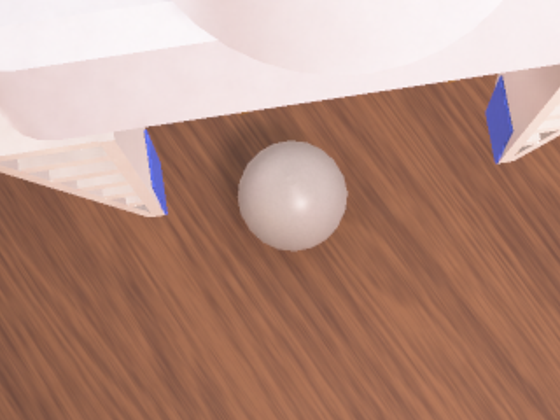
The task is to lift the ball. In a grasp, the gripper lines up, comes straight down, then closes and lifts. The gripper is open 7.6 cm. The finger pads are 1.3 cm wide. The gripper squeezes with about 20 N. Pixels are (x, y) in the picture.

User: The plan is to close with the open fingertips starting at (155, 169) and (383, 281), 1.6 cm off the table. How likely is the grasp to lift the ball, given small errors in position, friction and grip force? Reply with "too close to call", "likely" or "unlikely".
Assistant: likely
